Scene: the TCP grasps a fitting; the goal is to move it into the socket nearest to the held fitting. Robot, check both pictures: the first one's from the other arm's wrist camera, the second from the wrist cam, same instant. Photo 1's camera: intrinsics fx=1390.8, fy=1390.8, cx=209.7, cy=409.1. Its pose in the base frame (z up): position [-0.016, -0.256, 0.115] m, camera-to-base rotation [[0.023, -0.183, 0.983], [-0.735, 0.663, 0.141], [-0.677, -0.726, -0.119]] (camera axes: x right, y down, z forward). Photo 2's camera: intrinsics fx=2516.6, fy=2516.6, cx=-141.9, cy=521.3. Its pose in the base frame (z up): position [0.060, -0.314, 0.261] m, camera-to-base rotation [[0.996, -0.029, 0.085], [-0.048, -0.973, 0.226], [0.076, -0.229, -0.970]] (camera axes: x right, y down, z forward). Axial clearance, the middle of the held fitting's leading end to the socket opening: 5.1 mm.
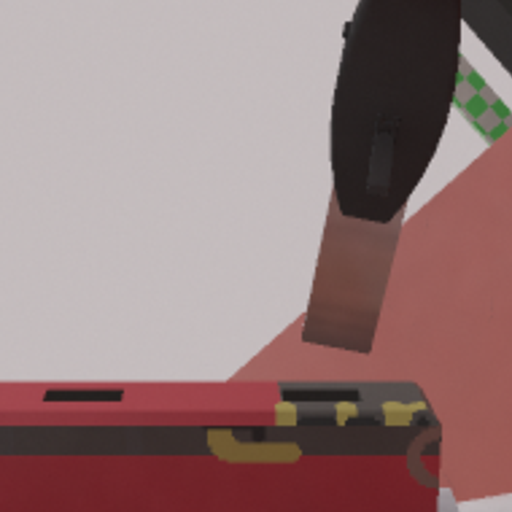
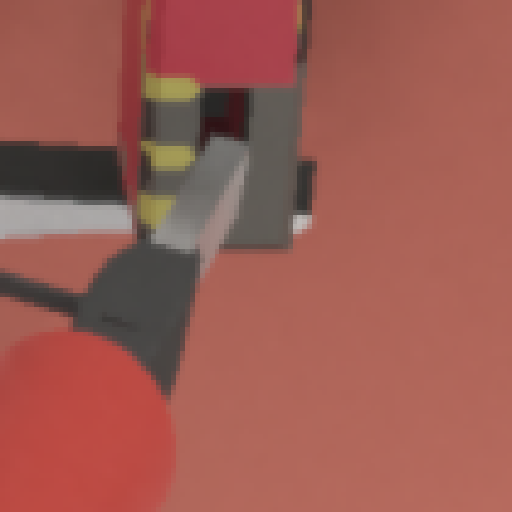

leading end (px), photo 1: (336,339)
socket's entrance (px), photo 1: (321,395)
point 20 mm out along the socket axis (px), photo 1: (327,160)
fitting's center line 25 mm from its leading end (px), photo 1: (399,63)
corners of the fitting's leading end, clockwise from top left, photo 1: (303,324), (371,337), (369,355), (300,341)
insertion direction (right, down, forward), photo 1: [0.00, 0.96, 0.29]
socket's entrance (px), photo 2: (223,133)
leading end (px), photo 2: (225,174)
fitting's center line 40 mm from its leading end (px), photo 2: (41,496)
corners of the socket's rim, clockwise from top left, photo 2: (201,88), (251,88), (245,178), (195,178)
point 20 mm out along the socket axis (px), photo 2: (256,245)
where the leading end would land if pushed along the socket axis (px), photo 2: (218,148)
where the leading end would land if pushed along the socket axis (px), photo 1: (334,396)

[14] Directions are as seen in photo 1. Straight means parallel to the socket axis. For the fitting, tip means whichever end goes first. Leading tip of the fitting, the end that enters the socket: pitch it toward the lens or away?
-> Toward the lens

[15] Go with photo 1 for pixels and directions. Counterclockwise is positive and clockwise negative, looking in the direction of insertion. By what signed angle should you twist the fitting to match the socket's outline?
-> +7.4°

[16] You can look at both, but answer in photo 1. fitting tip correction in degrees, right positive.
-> 9.2

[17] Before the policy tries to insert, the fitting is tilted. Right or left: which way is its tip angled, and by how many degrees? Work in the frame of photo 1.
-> Left, 9.2 degrees

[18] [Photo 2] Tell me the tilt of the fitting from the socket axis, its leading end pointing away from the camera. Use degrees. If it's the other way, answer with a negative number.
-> -0.6

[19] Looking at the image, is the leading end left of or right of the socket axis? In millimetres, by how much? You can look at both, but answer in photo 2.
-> left, 0.7 mm

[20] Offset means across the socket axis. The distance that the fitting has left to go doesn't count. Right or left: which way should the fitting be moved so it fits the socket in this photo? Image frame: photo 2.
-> right
